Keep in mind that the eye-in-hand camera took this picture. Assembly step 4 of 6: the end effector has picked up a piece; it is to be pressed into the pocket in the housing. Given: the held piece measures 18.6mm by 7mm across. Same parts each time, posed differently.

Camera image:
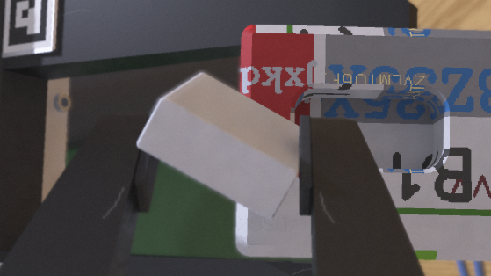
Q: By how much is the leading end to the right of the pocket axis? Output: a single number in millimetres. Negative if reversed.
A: -20.7

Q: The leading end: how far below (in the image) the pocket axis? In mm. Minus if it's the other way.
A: -0.8

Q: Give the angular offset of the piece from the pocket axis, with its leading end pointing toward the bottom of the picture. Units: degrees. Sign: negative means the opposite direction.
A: -17

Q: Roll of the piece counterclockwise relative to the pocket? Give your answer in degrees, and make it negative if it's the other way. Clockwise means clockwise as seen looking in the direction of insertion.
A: -28

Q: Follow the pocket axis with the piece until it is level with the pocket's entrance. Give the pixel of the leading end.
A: [243, 122]

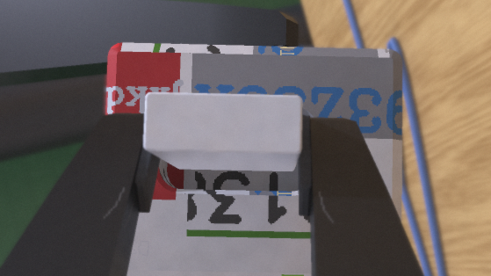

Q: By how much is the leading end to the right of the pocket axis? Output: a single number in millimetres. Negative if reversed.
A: 0.0

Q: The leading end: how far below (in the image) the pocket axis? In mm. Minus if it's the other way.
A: 0.0

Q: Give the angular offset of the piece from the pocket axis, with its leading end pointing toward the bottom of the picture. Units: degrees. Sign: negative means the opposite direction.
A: 0

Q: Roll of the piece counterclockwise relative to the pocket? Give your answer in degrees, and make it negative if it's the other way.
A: 0

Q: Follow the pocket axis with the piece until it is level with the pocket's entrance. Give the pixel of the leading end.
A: [236, 149]

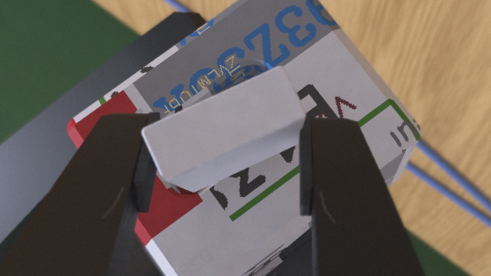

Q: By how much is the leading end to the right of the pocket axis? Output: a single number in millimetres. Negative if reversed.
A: 3.5

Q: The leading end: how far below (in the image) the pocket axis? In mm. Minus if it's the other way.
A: 4.7

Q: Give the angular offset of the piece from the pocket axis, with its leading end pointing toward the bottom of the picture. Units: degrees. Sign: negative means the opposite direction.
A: -6

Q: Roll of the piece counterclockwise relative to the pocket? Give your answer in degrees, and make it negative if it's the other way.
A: -11

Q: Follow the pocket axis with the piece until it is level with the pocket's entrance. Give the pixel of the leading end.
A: [241, 155]

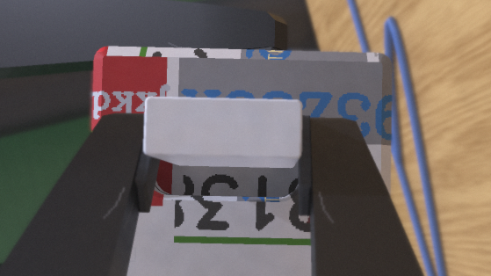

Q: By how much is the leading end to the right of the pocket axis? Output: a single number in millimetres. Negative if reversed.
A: 2.0

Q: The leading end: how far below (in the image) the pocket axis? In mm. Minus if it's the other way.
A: -1.6

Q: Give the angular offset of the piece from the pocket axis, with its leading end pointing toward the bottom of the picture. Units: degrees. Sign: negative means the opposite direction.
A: 0

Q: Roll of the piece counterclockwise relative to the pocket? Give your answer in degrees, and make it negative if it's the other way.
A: 0

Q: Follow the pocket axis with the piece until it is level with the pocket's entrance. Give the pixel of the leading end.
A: [236, 145]

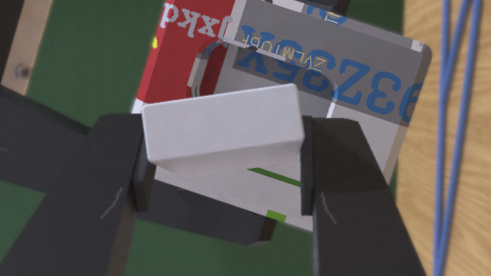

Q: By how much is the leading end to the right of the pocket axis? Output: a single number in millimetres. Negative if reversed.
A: -2.6

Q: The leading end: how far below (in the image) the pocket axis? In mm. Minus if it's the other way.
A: 8.4

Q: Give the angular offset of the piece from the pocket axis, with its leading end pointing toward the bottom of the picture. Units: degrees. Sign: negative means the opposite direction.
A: 11

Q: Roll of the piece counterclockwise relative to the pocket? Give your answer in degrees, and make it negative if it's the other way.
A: 27

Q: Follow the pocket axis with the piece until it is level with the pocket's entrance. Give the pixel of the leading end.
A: [247, 139]

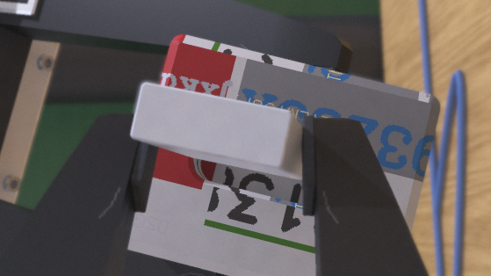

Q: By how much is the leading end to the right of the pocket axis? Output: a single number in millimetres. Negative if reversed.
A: -2.2

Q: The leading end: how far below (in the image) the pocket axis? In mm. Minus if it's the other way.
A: -0.6

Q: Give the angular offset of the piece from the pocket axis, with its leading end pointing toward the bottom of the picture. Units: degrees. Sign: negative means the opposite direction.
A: 0

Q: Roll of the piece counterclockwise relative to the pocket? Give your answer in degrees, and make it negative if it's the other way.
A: 2

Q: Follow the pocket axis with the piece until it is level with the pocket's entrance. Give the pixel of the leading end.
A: [254, 152]

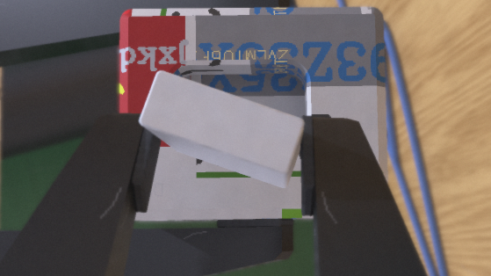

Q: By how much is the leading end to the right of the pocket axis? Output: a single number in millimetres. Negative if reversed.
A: 0.8

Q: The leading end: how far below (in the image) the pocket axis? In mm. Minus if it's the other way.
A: 10.4

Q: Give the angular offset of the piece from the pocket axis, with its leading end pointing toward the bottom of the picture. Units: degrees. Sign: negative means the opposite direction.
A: 0

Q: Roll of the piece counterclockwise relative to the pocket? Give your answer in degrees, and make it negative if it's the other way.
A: -20

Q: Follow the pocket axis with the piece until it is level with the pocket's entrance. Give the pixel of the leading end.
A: [241, 157]
